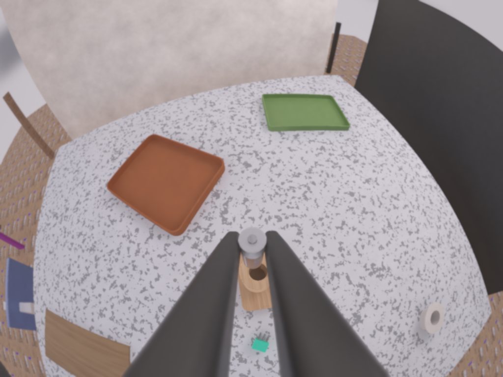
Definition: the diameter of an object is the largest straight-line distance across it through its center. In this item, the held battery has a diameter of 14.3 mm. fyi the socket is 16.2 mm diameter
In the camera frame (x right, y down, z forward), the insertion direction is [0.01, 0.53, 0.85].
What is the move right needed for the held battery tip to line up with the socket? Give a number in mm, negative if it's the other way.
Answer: 5
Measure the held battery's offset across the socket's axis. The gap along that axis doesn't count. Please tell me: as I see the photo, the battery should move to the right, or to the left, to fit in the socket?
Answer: To the right
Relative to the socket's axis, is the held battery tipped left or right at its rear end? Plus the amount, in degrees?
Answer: 0°
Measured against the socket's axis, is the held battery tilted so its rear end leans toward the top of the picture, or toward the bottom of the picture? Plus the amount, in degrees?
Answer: 0°
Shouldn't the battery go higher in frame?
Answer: No
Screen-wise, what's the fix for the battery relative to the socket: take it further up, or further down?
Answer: Take it further down on the screen.
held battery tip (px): [252, 259]
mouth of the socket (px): [258, 271]
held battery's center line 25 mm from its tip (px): [252, 251]
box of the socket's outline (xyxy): [248, 262, 267, 280]
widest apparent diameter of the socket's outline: 19 px
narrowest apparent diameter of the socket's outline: 18 px
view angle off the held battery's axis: 12°
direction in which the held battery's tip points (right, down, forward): [0.01, 0.52, 0.85]
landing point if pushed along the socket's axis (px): [252, 266]
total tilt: 0°
